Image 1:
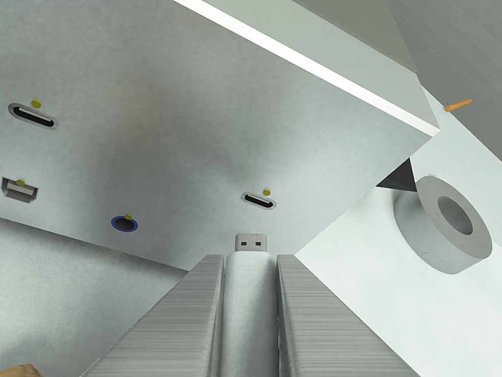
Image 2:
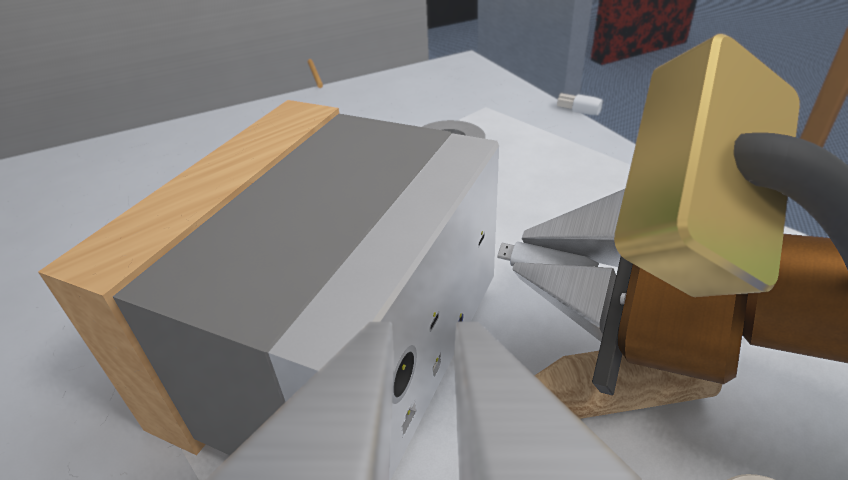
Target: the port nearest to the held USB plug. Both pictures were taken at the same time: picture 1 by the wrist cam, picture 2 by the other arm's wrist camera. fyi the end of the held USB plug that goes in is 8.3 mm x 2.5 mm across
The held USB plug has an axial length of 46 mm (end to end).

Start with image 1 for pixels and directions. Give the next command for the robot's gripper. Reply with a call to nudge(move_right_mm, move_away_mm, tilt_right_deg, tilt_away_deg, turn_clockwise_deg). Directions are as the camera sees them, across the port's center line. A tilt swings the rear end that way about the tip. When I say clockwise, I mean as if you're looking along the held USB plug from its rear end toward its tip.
nudge(2.0, -3.1, 0, 0, 29)
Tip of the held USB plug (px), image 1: (251, 235)
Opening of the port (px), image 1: (258, 200)
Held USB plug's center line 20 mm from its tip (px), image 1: (250, 307)
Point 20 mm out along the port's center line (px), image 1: (258, 264)
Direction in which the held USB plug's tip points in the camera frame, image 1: [0.01, -0.75, 0.66]
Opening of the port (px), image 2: (481, 239)
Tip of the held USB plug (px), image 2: (499, 250)
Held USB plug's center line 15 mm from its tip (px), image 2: (529, 257)
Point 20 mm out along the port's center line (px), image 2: (521, 248)
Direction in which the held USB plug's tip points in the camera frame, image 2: [-0.91, -0.22, 0.35]
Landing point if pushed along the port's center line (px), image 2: (481, 245)
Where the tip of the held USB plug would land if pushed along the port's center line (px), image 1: (251, 208)
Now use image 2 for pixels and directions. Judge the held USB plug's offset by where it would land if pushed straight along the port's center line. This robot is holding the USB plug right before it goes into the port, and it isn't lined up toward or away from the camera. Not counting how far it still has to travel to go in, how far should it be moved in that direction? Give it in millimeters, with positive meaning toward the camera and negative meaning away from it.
+2 mm
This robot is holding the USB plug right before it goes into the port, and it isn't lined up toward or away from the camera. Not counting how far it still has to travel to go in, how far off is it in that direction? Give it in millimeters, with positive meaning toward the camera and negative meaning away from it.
-2 mm
